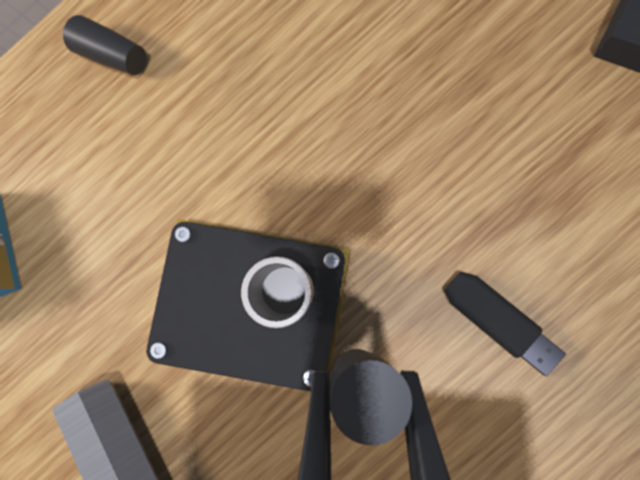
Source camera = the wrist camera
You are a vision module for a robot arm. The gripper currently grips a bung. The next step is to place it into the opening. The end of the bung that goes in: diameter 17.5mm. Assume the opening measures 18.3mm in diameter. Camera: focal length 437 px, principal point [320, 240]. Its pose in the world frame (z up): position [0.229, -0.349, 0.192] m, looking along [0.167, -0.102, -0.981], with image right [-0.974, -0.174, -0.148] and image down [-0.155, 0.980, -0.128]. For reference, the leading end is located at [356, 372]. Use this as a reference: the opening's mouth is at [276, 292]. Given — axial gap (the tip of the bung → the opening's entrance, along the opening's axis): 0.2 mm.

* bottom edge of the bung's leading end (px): [357, 396]
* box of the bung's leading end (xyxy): [333, 348, 379, 396]
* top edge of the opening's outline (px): [276, 263]
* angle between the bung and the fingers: 56.7 degrees
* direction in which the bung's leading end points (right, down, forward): [-0.01, 0.11, 0.99]
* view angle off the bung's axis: 11.6 degrees
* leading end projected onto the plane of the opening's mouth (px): [356, 372]
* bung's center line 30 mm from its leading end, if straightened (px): [367, 397]
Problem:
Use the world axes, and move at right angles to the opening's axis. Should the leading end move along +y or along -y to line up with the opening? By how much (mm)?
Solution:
-y, 19.8 mm
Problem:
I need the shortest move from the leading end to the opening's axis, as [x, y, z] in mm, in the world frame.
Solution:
[28.5, -19.8, 4.3]
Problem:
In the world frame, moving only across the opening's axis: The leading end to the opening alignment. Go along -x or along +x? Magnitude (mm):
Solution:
+x, 28.5 mm
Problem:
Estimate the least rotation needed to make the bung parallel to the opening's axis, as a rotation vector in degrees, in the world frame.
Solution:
[0, 0, 0]
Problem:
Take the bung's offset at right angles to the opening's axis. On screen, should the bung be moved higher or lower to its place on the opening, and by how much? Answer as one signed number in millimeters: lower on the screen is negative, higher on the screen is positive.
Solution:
+24.5 mm
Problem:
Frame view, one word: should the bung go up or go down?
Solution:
up
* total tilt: 0.5 degrees
